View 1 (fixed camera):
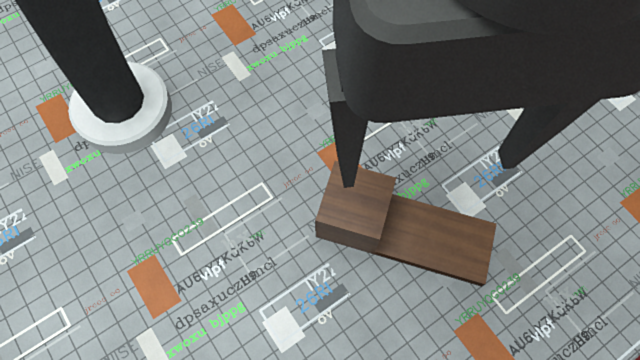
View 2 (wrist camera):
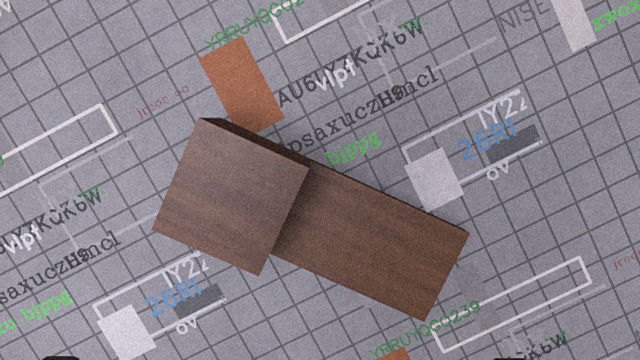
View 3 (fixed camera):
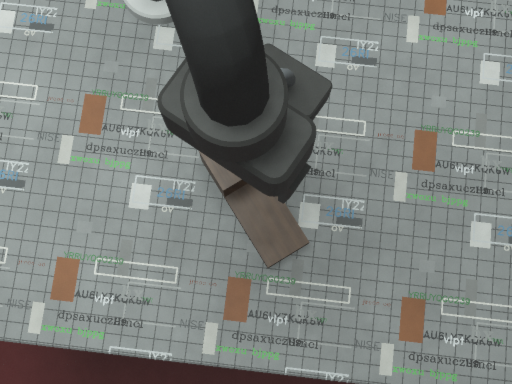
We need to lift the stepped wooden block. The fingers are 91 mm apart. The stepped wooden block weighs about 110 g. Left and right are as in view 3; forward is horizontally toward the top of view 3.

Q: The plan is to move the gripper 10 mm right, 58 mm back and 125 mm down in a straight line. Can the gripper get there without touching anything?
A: Yes
